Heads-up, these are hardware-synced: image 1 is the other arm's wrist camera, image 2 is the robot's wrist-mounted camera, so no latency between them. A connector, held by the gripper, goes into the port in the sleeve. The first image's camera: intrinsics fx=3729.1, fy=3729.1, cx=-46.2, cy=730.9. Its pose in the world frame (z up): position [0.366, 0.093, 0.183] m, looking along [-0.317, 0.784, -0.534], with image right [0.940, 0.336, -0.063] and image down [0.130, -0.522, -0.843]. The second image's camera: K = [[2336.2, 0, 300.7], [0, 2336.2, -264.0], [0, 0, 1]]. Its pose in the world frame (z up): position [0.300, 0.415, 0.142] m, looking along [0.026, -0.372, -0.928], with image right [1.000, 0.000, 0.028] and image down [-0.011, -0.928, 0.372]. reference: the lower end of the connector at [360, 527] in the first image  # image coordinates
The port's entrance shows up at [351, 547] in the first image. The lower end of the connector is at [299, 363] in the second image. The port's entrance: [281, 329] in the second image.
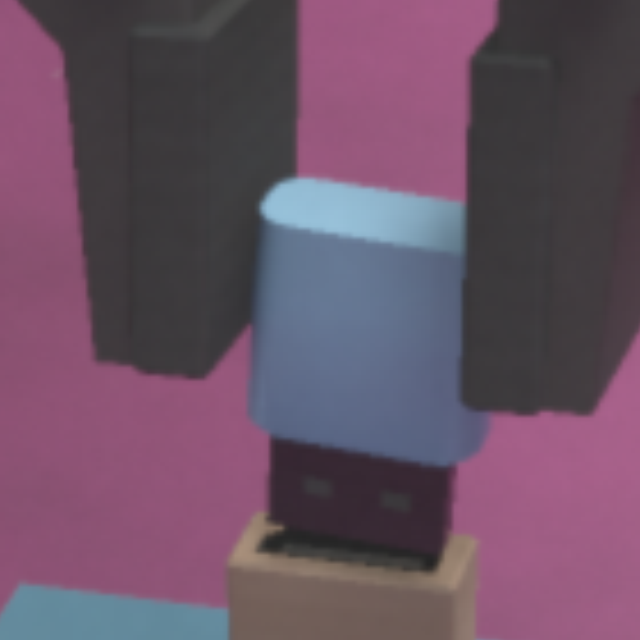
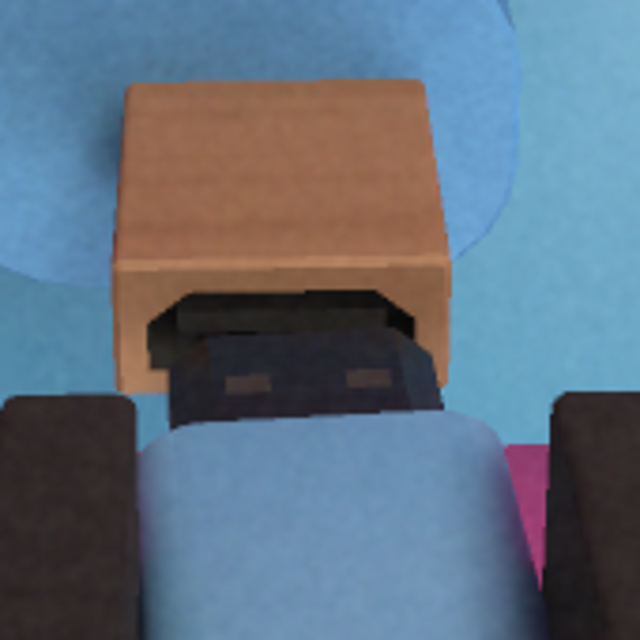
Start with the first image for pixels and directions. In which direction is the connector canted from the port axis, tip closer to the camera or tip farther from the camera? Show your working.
If it were straight, the connector would be seen about 61° from end-on
It's seen about 58° from end-on
Its rear end leans 61 - 58 = 3° closer to the camera, so its tip points farther from the camera
Answer: farther
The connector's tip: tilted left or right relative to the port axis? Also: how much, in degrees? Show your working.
Tip at [360, 527]
20 mm back along its center line: [377, 298]
If it were straight, that would be at [359, 293]
The difference has a component of 17.3 px right
At about 13.5 px/mm, that's 17.3 / 13.5 = 1.3 mm
Its rear end leans asin(1.3 / 20) = 4° that way, so its tip points left
Answer: left, 4°
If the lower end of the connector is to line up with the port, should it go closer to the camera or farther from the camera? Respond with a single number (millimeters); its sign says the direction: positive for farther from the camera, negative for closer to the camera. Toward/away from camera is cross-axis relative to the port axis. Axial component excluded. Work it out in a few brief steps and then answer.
The first image: tip at [360, 527], port at [351, 547]
The second image: tip at [299, 363], port at [281, 329]
Let g be the gap along the axis, d the offset away from the first image's camera, and s the offset to the right in the first image
s ≈ 0.7 mm
In the first image it looks 1.6 mm out along the axis: 0.87 g + 0.5 d = 1.6
In the second image it looks 1.8 mm out along the axis: 0.59 g - 0.79 d - 0.19 s = 1.8
Solving: g = 2.3 mm, d = -0.8 mm
Answer: 0.8
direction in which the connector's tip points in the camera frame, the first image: [0.00, 0.82, 0.57]
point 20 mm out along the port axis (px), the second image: [290, 595]
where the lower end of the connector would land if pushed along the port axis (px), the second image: [298, 337]
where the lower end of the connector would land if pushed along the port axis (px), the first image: [361, 552]
